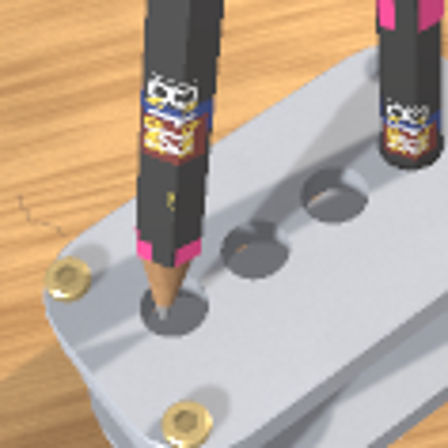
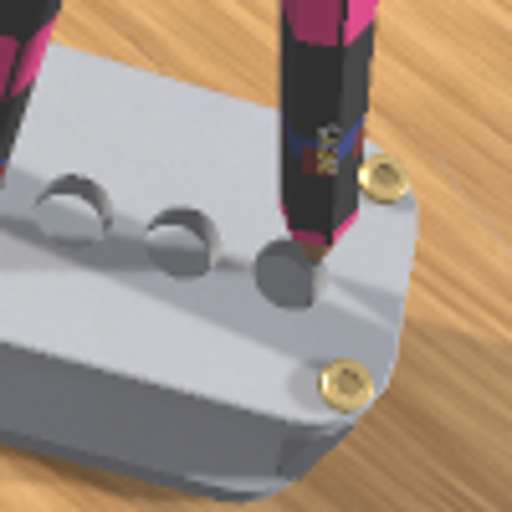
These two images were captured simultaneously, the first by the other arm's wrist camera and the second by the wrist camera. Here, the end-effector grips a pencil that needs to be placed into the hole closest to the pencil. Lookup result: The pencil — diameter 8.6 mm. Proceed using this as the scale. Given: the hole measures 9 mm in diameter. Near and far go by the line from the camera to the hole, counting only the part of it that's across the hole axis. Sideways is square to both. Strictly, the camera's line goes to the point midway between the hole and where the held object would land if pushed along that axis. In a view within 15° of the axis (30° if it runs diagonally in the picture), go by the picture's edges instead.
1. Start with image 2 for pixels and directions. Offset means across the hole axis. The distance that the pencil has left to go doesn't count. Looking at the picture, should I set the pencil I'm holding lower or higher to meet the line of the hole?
lower

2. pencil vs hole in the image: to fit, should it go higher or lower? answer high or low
low

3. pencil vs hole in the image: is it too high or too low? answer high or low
high

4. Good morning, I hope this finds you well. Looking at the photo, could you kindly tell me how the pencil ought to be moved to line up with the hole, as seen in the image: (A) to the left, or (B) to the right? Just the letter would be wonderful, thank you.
A

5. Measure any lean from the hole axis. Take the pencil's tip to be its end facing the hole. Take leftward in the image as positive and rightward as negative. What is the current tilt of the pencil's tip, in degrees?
-15°
